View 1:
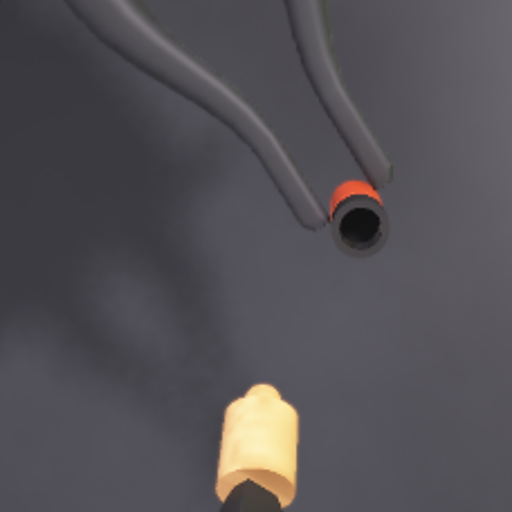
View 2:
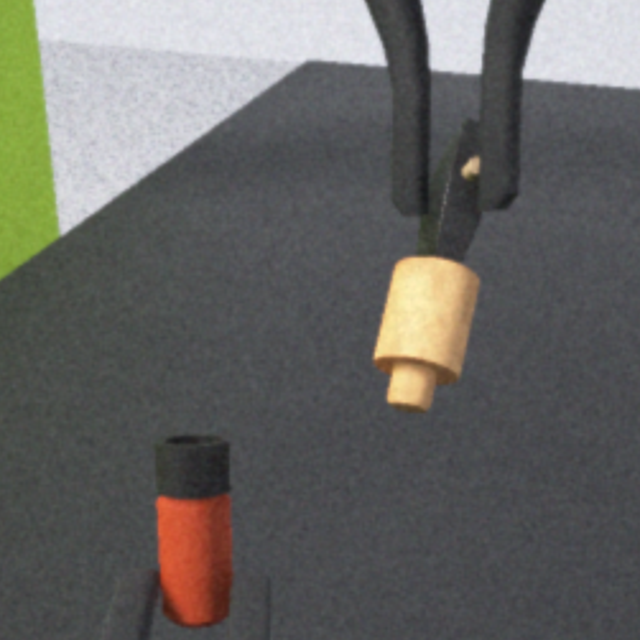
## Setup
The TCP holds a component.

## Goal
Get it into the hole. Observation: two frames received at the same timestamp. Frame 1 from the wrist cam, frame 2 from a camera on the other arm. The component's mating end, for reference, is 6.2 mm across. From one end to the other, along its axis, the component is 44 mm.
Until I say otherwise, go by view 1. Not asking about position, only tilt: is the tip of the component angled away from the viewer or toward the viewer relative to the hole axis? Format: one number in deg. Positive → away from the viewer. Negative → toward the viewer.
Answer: -26
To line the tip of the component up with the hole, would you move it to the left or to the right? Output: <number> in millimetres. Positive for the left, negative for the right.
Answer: -15
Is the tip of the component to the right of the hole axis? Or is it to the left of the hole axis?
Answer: left
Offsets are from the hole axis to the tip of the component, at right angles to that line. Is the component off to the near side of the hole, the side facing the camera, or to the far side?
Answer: far
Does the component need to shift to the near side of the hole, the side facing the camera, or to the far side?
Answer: near
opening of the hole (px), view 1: (360, 229)
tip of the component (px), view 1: (263, 395)
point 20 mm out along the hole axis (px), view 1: (367, 256)
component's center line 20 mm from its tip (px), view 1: (255, 489)
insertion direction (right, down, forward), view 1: [0.01, -0.40, 0.92]
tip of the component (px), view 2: (407, 407)
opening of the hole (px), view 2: (191, 439)
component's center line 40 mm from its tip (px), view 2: (464, 155)
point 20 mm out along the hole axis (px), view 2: (185, 280)
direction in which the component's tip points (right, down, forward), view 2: [-0.24, 0.96, -0.17]
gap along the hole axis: 1 mm
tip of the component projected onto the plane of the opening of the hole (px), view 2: (407, 416)
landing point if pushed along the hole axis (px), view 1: (263, 392)
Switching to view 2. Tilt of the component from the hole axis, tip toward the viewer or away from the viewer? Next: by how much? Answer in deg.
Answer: toward, 22°
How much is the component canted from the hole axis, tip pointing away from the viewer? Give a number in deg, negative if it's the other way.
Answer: -22
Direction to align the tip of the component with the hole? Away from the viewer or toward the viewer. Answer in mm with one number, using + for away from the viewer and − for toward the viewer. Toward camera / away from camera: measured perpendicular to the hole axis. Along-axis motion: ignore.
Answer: -15
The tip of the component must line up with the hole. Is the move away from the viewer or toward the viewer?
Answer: toward
